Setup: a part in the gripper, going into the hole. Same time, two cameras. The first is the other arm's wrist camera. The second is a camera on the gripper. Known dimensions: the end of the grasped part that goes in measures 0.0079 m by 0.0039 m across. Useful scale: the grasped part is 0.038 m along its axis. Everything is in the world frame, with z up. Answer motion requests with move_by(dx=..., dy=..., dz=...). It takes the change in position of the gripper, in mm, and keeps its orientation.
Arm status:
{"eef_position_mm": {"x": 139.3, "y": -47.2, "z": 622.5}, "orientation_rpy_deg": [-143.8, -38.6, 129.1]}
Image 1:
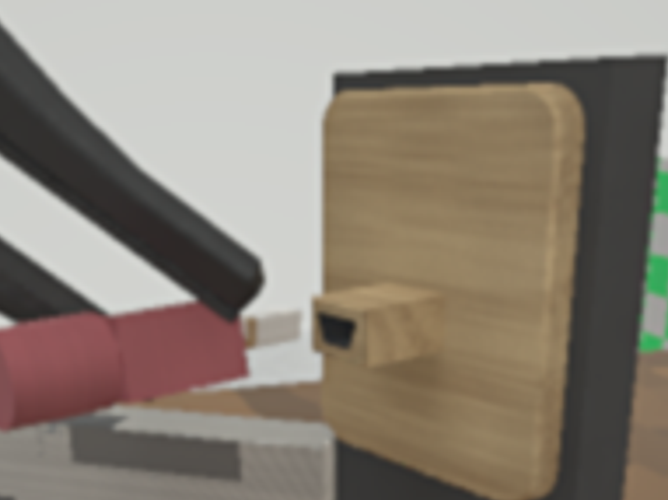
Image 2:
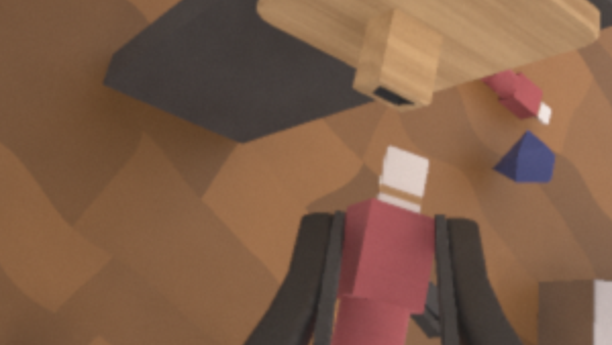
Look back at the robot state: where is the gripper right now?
{"x": 139.3, "y": -47.2, "z": 622.5}

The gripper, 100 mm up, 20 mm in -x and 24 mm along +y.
move_by(dx=-20.0, dy=24.0, dz=100.0)
